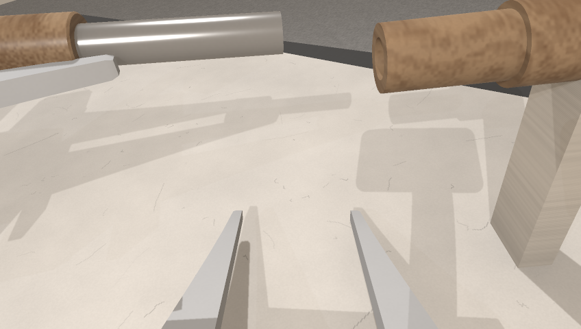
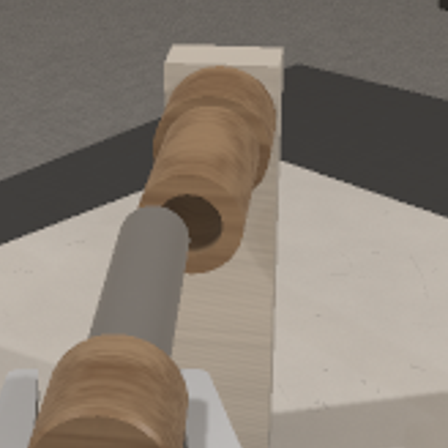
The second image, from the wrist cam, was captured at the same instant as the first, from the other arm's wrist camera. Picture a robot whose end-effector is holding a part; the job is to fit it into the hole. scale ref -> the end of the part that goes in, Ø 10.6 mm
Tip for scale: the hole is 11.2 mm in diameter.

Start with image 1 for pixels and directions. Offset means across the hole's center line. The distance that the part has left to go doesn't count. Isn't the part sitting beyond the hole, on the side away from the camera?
No
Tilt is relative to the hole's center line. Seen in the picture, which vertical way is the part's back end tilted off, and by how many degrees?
Up, 2°
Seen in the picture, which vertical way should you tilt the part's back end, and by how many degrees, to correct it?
Down, 2°
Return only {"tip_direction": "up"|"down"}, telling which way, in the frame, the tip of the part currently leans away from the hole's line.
{"tip_direction": "down"}
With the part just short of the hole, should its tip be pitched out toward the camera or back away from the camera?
Out toward the camera
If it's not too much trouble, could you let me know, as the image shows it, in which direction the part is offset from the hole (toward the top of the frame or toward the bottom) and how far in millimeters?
Toward the top of the frame, 9.2 mm
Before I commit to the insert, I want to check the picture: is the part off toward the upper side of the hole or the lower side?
It's off toward the upper side in the picture.
